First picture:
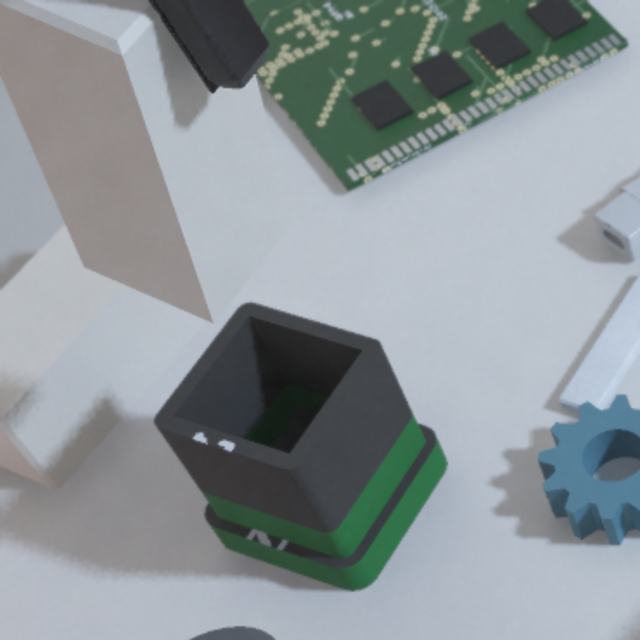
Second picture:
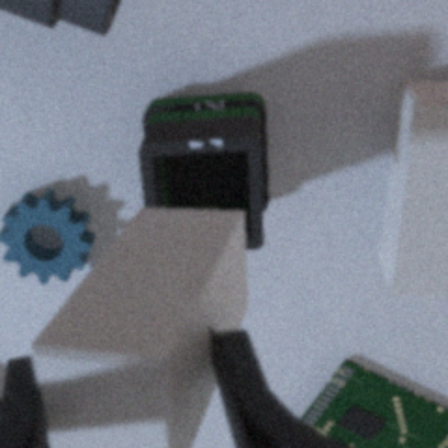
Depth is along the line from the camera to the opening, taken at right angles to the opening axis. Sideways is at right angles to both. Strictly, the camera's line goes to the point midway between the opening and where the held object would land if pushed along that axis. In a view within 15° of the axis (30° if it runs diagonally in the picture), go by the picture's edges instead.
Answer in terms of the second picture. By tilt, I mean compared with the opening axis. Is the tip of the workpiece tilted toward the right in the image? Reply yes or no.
yes
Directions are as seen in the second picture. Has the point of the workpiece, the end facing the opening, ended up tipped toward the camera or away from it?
Toward the camera
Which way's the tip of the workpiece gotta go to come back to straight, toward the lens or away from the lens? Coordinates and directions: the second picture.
Away
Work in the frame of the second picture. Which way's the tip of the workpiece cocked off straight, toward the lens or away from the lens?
Toward
